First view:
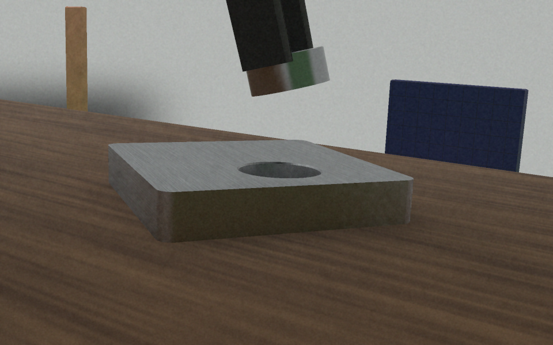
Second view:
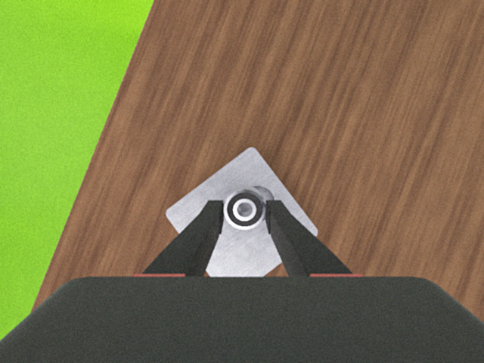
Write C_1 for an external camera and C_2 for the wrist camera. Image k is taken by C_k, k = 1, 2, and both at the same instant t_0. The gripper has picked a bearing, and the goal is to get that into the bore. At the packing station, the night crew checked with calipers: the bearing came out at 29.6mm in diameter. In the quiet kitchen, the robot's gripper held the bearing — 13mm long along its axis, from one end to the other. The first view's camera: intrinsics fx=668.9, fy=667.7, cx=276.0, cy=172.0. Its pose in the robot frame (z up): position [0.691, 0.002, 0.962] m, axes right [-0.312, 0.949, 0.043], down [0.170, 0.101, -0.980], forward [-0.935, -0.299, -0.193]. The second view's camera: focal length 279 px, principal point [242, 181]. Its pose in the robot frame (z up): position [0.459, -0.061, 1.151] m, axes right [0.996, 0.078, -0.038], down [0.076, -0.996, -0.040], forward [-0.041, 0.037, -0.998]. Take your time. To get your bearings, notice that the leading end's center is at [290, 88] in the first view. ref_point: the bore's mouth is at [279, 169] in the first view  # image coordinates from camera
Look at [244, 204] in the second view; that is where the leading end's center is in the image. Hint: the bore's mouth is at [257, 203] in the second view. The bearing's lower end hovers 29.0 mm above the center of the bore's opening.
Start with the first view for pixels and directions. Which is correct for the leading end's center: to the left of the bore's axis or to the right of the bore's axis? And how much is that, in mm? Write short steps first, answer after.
Leading end at [290, 88], bore at [279, 169]
Gap along the axis ≈ 29.0 mm
Pushed straight in, it lands at [287, 165]
Its miss has a component of 7.0 px to the right
Scale that way ≈ 2.7 px/mm
Offset = 7.0 / 2.7 = 2.6 mm
Final answer: Right, 2.6 mm
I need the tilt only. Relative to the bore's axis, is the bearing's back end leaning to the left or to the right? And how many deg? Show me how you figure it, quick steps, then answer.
Leading end at [290, 88]
10 mm back along its center line: [285, 61]
If it were straight, that would be at [291, 60]
The difference has a component of 6.7 px to the left
At about 2.73 px/mm, that's 6.7 / 2.73 = 2.5 mm
Its back end leans asin(2.5 / 10) = 14° that way, so its leading end points to the right
Final answer: Left, 14°
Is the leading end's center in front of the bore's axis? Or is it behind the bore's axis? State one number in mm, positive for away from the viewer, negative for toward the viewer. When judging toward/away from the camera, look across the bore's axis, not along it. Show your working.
Leading end at [290, 88], bore at [279, 169]
Gap along the axis ≈ 29.0 mm
Pushed straight in, it lands at [287, 165]
Its miss has a component of 4.7 px away from the viewer
Scale that way ≈ 0.5 px/mm
Offset = 4.7 / 0.5 = 9.4 mm
Final answer: 9.4
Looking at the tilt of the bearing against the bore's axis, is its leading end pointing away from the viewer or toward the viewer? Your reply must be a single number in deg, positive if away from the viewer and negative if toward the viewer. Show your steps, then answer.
If it were straight, the bearing would be seen about 86° from end-on
It's seen about 87° from end-on
Its back end leans 87 - 86 = 1° away from the viewer, so its leading end points toward the viewer
Final answer: -1
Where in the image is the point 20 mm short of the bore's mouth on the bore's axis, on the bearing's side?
[282, 114]
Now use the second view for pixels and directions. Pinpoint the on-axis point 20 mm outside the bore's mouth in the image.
[257, 204]
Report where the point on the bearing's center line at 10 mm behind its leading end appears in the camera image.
[244, 208]
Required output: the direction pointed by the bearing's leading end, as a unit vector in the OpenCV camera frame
[0.00, -0.20, 0.98]
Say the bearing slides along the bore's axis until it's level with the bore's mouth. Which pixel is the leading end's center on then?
[245, 203]
